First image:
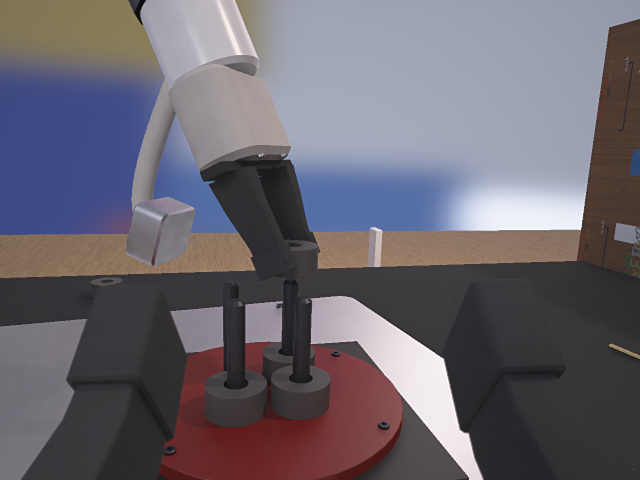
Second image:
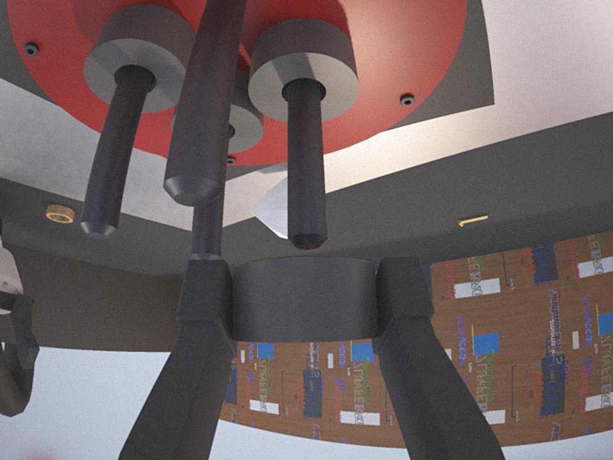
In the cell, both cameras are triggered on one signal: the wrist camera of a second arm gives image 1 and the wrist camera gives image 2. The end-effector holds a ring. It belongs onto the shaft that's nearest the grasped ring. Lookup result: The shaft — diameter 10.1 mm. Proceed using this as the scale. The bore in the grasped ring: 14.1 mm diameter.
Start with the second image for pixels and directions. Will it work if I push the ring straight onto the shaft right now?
Yes. It's lined up and straight, so push it straight on.
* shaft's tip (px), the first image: [290, 279]
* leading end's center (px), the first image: [290, 270]
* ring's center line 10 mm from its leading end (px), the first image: [290, 255]
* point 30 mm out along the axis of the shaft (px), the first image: [291, 233]
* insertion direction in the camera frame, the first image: [-0.04, 0.98, 0.19]
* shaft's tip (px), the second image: [307, 246]
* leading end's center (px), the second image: [303, 270]
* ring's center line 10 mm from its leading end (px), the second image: [304, 311]
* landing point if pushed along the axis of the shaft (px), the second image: [303, 246]
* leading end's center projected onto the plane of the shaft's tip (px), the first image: [290, 280]
